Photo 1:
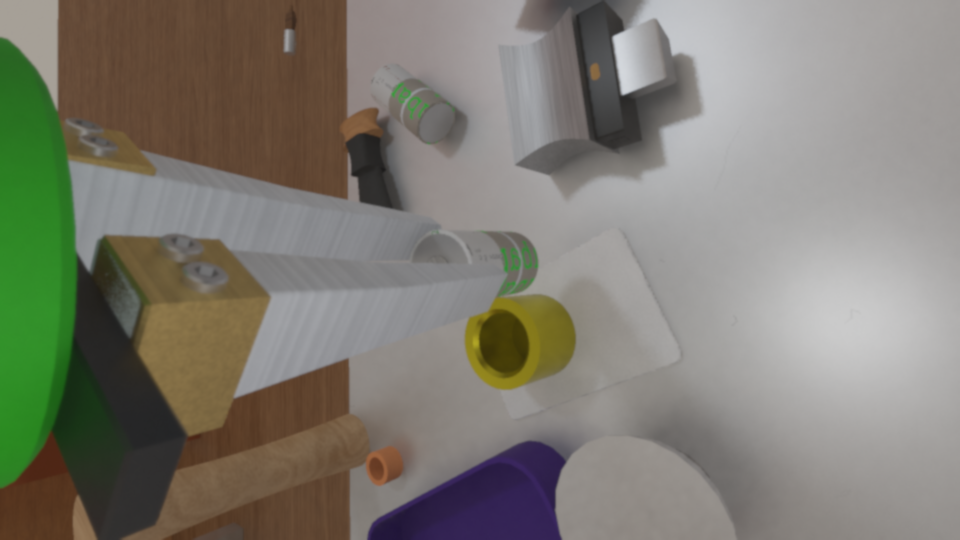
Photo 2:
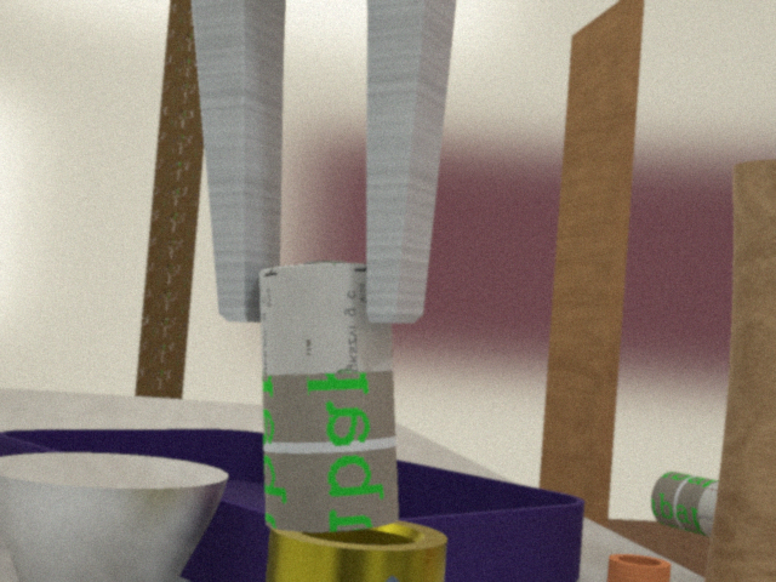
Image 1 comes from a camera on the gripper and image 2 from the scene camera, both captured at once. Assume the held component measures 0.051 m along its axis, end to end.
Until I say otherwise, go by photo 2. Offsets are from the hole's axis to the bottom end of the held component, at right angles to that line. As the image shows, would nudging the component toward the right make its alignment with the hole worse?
No

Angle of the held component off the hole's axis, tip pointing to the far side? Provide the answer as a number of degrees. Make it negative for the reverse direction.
-2

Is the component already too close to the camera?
Yes

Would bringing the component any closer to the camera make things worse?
Yes

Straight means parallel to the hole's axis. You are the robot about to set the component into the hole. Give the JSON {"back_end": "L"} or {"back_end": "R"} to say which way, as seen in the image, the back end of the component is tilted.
{"back_end": "L"}

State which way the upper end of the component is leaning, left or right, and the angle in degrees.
Left, 6 degrees
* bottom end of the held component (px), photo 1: (510, 262)
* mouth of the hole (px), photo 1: (500, 343)
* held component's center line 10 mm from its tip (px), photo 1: (498, 263)
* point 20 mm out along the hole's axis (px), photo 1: (471, 349)
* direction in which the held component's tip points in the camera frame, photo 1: [0.53, -0.04, 0.85]
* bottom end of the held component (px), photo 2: (332, 522)
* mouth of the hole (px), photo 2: (358, 531)
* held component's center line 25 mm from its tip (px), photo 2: (328, 394)
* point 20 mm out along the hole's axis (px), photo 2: (365, 444)
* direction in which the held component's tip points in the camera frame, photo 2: [0.03, 1.00, -0.07]
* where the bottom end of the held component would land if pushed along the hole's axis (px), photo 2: (329, 564)
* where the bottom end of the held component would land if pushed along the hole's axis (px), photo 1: (520, 262)

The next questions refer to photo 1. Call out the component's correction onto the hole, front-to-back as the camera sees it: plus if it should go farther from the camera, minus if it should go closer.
+15.6 mm

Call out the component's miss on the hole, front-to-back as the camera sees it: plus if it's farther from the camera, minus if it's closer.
-15.6 mm

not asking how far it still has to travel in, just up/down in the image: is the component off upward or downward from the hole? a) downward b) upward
b

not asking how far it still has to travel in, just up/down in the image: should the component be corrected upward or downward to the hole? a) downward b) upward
a
